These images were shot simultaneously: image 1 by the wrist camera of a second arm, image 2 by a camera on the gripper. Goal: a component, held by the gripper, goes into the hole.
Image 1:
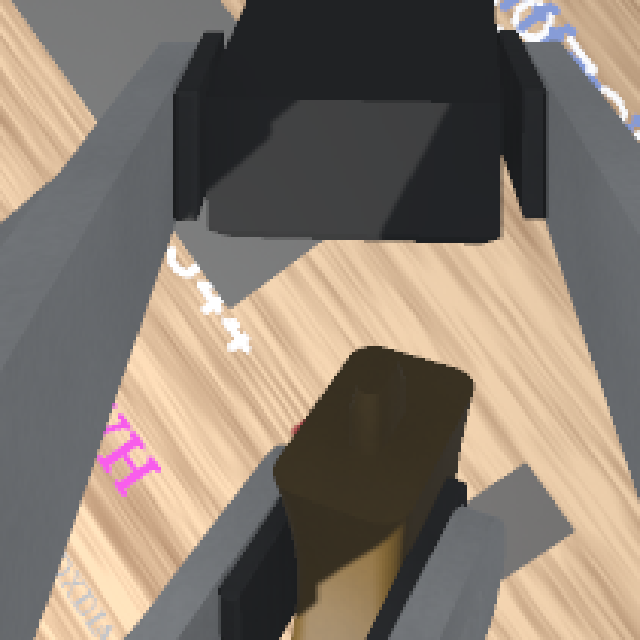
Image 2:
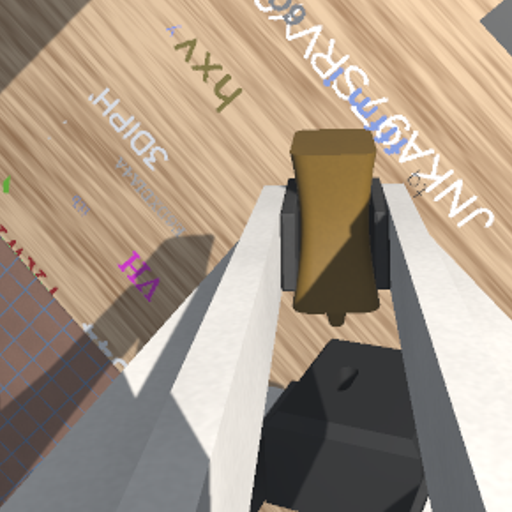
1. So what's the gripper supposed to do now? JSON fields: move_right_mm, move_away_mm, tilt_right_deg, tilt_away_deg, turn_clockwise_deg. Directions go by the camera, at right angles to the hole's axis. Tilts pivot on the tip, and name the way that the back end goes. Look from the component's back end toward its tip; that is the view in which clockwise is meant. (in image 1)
{"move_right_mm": 3.6, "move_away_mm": 11.5, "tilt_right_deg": 0, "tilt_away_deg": 0, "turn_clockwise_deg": 21}
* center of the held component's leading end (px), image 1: (377, 374)
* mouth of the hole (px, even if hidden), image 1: (408, 165)
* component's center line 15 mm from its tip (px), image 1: (379, 499)
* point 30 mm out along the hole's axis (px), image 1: (410, 403)
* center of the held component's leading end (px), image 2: (336, 318)
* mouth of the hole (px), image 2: (344, 378)
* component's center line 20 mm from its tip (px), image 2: (334, 209)
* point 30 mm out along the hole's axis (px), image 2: (341, 228)
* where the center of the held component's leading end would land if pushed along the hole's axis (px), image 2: (338, 413)
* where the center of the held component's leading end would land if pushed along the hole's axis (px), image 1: (375, 223)

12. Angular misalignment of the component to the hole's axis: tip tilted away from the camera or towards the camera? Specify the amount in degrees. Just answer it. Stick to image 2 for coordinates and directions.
0°
